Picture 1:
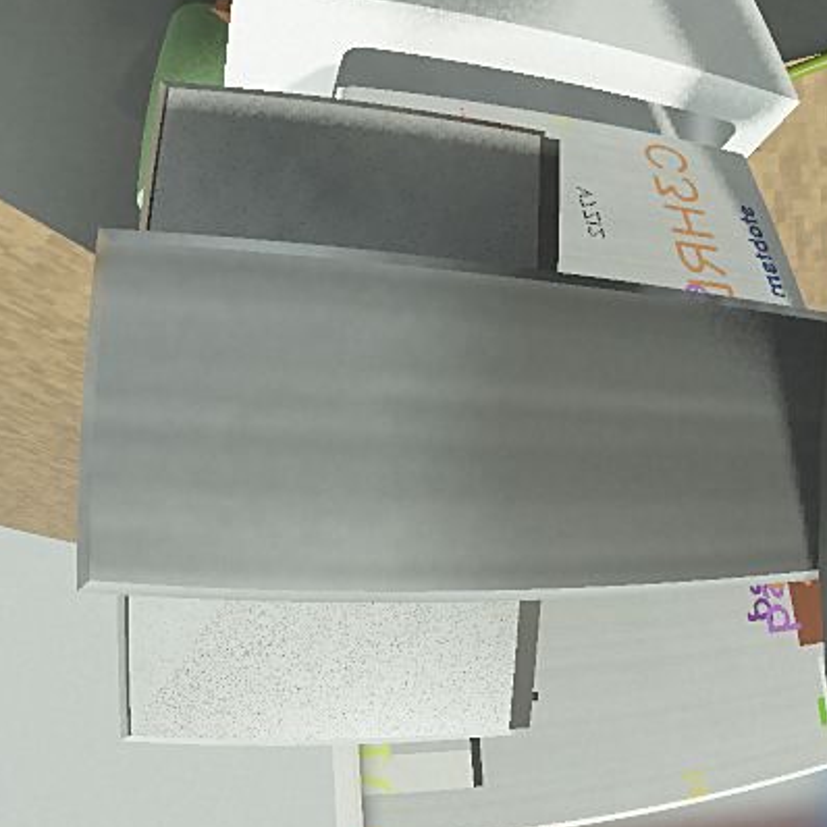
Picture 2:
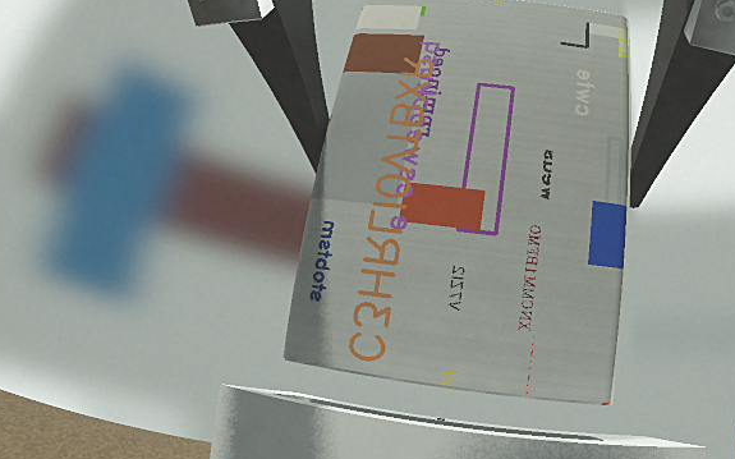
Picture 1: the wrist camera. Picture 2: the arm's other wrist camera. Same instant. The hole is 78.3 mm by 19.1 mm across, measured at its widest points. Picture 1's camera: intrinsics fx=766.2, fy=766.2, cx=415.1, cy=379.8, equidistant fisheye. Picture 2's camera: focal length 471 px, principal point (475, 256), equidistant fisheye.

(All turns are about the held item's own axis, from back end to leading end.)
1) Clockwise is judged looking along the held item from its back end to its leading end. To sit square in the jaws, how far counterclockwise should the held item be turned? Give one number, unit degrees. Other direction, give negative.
-2
